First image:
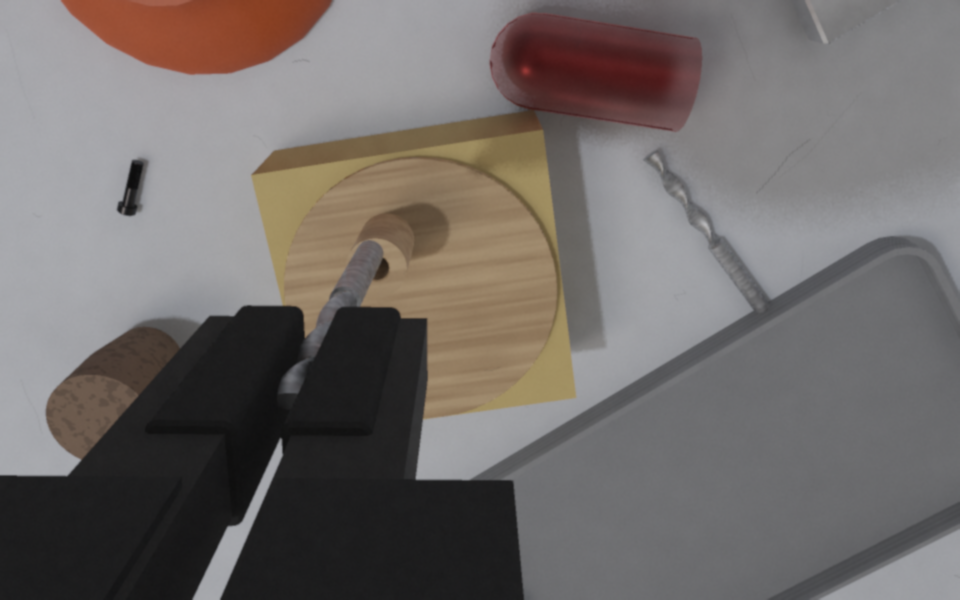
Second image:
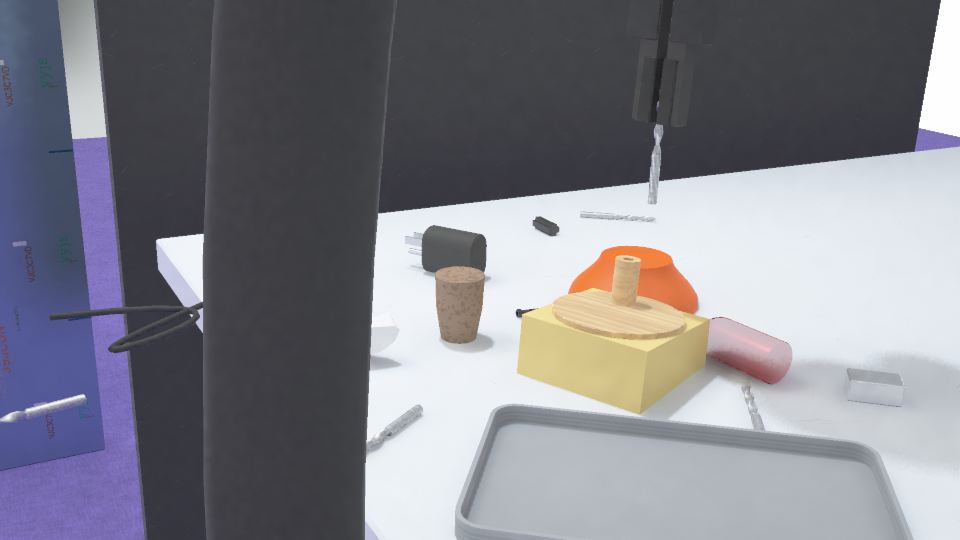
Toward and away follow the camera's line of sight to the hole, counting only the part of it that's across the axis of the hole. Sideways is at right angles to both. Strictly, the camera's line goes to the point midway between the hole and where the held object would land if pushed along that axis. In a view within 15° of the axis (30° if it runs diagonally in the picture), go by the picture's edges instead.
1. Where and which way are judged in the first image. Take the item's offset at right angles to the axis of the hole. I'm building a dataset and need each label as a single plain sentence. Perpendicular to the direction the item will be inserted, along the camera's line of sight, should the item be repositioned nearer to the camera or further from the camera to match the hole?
It should be repositioned further from the camera.
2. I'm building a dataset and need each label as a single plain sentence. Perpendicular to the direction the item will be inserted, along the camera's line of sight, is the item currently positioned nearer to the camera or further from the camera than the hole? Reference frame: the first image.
It is positioned nearer to the camera.
